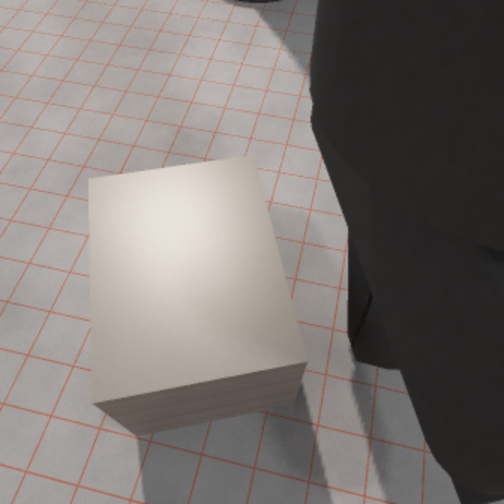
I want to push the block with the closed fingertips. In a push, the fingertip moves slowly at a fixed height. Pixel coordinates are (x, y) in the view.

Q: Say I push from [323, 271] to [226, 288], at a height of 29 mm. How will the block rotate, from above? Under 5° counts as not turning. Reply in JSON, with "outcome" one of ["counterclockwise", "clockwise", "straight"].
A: {"outcome": "straight"}
